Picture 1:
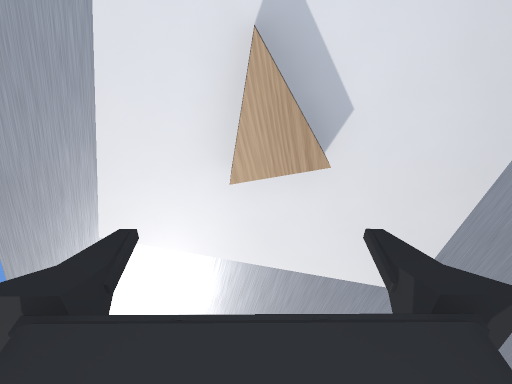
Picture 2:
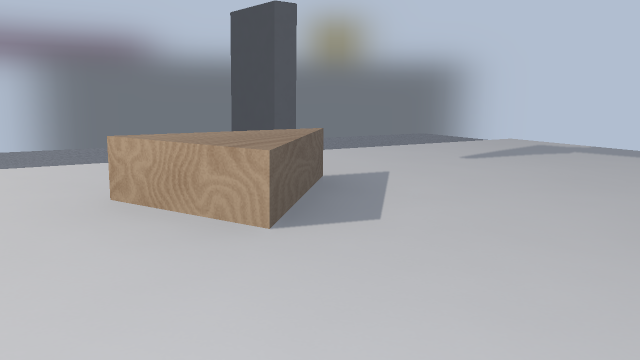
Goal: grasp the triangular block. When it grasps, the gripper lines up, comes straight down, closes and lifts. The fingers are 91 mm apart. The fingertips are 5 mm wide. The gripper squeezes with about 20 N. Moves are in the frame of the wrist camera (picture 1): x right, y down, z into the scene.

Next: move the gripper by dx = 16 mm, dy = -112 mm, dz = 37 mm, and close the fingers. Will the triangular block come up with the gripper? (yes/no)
no
